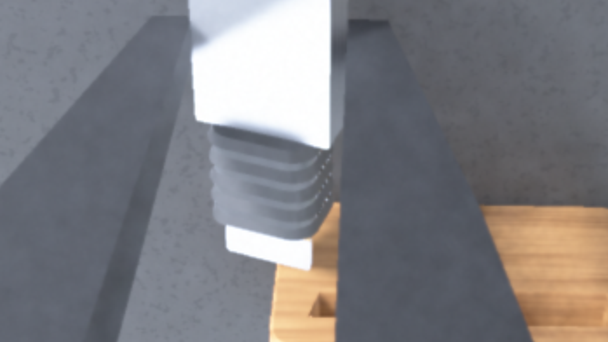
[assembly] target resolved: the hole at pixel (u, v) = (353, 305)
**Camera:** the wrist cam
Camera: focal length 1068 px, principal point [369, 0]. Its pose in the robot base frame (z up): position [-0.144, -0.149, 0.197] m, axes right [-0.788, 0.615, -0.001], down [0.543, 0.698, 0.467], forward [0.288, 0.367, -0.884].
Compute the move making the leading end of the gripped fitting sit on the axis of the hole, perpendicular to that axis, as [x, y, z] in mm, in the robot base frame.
[-12.4, 10.1, 4.6]
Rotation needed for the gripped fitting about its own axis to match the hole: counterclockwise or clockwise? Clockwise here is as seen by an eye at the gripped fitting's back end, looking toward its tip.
counterclockwise
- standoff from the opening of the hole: 10.1 mm
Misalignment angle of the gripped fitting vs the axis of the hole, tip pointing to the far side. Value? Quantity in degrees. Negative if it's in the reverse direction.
0.0
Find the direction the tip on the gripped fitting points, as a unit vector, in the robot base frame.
[0.63, 0.78, 0.00]
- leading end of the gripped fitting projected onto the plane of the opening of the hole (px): [276, 287]
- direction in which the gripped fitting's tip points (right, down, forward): [-0.02, 0.88, 0.47]
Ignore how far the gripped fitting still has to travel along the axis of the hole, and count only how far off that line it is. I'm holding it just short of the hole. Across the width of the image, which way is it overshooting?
To the left.
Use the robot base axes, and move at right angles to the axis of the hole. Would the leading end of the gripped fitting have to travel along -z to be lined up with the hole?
no
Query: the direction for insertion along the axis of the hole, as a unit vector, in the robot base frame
[0.63, 0.78, 0.00]
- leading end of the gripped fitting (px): [275, 249]
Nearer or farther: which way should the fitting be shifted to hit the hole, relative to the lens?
Nearer
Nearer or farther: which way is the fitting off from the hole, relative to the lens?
Farther
